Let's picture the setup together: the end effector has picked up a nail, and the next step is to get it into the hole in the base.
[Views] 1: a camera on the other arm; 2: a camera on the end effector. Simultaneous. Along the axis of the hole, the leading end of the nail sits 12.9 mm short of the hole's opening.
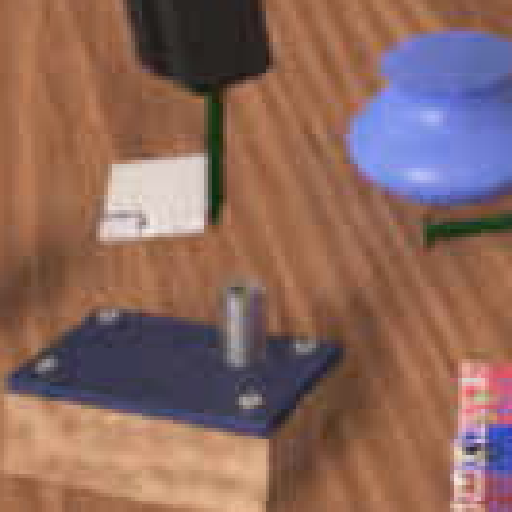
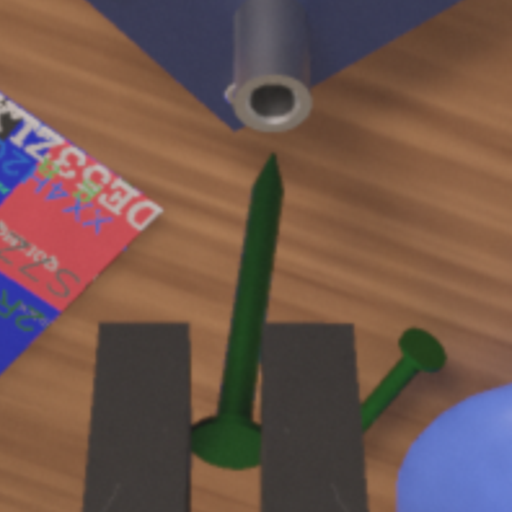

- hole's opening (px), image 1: [242, 288]
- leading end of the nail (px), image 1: [215, 228]
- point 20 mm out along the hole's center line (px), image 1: [238, 186]
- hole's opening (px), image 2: [272, 104]
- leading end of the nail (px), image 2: [273, 154]
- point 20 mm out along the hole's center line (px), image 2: [275, 237]
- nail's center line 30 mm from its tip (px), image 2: [239, 380]
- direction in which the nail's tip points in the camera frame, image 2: [0.13, -0.81, 0.58]
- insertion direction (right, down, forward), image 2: [0.01, -0.82, 0.57]
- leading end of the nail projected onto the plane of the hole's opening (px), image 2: [271, 69]
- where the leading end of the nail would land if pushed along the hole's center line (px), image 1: [217, 294]
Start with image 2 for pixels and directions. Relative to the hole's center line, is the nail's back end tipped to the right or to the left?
left
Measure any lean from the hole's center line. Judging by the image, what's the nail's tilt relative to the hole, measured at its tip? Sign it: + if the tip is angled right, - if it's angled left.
7°
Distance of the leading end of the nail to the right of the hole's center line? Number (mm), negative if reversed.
0.0
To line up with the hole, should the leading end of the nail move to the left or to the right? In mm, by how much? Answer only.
0.0 mm
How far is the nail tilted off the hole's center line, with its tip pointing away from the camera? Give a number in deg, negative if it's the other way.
1
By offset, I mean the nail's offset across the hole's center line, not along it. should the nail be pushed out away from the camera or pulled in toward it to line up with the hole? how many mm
pushed out away from the camera, 5.2 mm
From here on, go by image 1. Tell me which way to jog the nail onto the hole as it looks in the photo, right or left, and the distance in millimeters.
Right, 4.6 millimeters
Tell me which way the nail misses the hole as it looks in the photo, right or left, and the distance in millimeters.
Left, 4.6 millimeters
